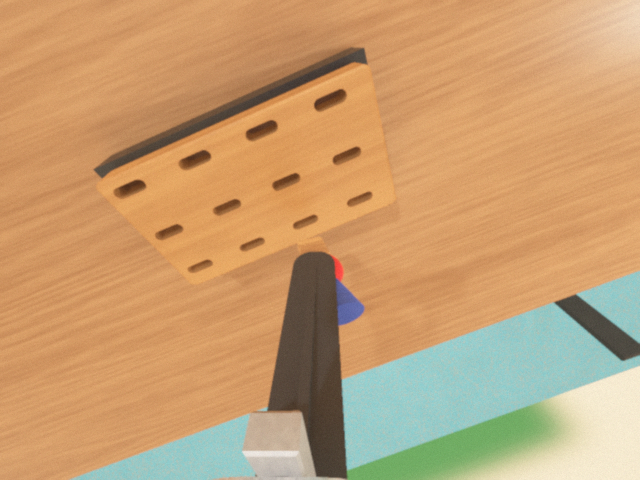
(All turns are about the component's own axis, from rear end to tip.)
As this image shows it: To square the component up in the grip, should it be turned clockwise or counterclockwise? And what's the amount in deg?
0.0°

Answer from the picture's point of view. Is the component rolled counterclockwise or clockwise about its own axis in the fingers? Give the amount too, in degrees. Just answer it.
0.0°

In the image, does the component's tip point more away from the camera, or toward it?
Away
